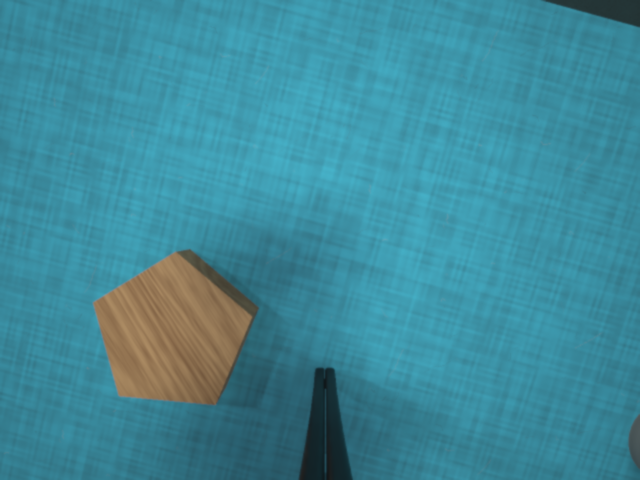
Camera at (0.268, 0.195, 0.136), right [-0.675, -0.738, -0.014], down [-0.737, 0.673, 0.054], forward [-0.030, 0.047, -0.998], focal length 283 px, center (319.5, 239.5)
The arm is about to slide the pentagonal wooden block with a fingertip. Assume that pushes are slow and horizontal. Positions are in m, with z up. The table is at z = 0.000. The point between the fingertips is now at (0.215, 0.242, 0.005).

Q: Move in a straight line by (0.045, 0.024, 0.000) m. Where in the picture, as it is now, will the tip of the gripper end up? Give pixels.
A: (222, 338)

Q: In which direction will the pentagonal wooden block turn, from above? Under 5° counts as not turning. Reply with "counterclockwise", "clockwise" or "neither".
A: neither
